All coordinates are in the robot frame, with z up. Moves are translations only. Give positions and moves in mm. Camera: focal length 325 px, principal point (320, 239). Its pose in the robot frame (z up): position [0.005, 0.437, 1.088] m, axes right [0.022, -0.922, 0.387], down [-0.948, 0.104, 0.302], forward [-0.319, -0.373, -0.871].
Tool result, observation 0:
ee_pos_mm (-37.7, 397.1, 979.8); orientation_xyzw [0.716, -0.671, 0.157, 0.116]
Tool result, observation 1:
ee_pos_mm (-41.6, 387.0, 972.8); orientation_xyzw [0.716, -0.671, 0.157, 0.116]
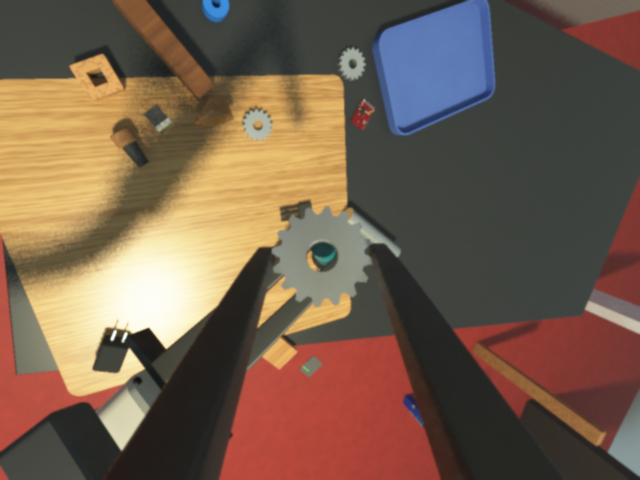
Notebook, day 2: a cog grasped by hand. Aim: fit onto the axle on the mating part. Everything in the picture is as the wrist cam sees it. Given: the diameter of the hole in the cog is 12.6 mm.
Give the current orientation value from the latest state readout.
[0.716, -0.671, 0.157, 0.116]
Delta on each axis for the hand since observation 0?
(-3.9, -10.1, -7.0)
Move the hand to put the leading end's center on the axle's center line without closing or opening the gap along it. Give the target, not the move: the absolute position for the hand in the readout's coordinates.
(-36.0, 386.2, 970.1)
